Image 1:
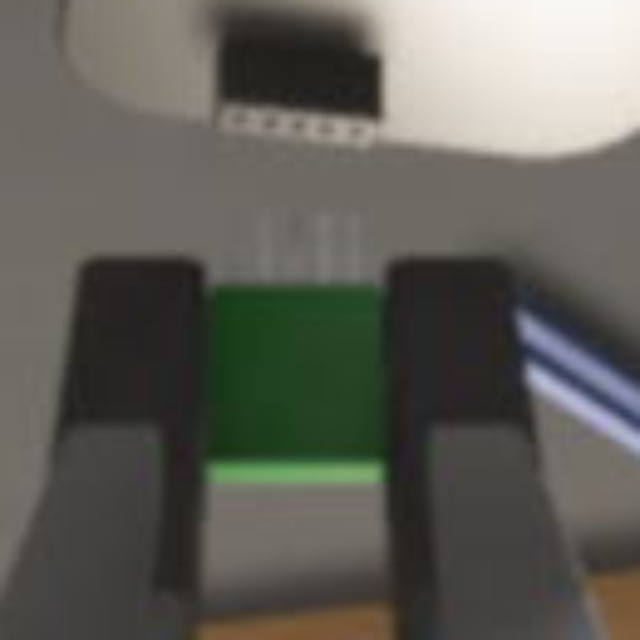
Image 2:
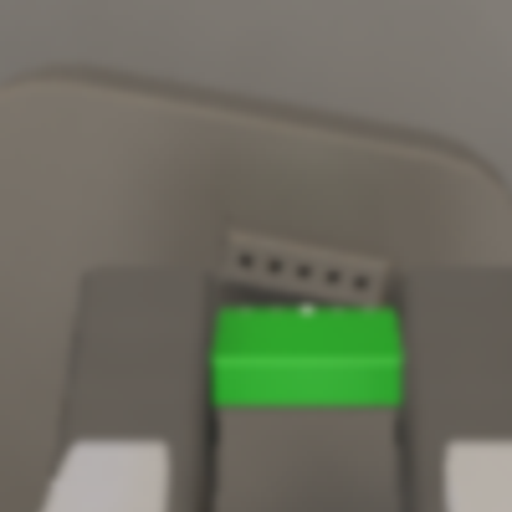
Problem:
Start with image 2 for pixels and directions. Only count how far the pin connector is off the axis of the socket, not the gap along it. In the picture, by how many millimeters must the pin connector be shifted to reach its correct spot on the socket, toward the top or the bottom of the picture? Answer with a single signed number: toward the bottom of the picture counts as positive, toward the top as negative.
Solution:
-1 mm
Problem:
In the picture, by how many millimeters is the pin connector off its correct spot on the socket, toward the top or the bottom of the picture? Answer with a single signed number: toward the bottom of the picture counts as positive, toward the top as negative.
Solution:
+1 mm
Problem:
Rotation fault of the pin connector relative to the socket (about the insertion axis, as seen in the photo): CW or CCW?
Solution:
CCW
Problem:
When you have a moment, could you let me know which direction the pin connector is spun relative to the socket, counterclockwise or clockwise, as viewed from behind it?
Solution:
Counterclockwise
